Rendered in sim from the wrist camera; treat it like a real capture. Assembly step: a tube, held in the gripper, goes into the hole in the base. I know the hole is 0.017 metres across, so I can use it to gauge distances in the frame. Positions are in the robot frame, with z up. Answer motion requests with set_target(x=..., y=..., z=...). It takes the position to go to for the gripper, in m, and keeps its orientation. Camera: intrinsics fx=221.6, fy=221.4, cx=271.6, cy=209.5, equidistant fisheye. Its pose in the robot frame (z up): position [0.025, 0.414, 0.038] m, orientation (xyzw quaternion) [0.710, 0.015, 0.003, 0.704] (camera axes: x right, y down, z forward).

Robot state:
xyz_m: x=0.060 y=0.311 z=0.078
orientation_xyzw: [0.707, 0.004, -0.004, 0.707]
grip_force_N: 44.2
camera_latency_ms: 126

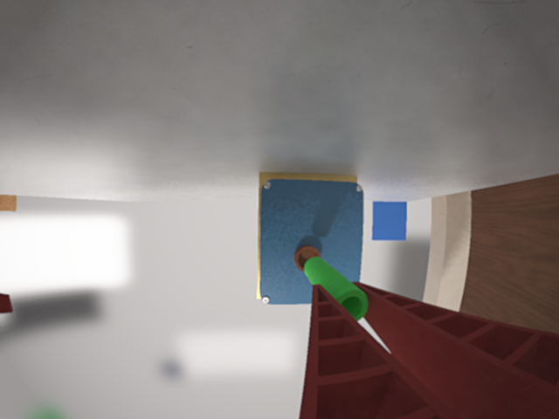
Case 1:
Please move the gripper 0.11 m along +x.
set_target(x=0.170, y=0.311, z=0.078)
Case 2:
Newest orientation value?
[0.707, 0.004, -0.004, 0.707]
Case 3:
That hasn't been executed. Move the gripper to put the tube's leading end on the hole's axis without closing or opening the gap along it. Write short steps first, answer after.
Now at x=0.060 y=0.311 z=0.078
Move by x=-0.001 y=0.000 z=-0.001
x: 0.060 - 0.001 = 0.059
y: 0.311 + 0.000 = 0.311
z: 0.078 - 0.001 = 0.077
Final answer: set_target(x=0.059, y=0.311, z=0.077)
